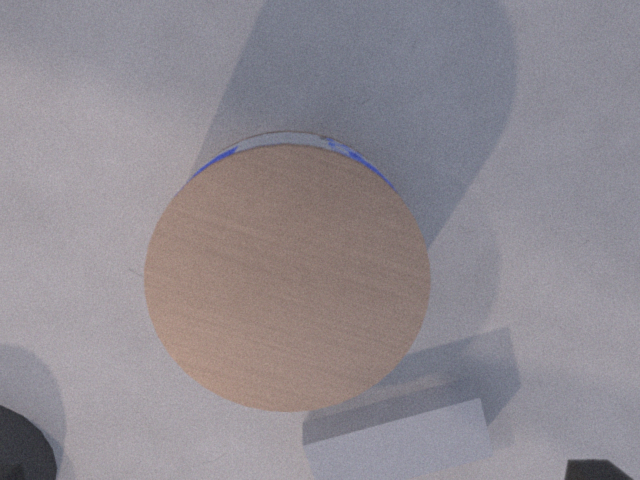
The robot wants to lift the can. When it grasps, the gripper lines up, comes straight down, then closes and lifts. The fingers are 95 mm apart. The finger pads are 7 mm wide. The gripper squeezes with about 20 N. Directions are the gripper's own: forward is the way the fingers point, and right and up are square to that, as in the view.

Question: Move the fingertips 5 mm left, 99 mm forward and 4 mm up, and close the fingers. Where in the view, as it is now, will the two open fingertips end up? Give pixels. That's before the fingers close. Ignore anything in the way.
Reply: (144, 260) and (425, 261)

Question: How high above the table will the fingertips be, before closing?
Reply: 10 mm

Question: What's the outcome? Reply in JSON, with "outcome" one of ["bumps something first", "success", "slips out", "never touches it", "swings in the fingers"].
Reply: {"outcome": "success"}
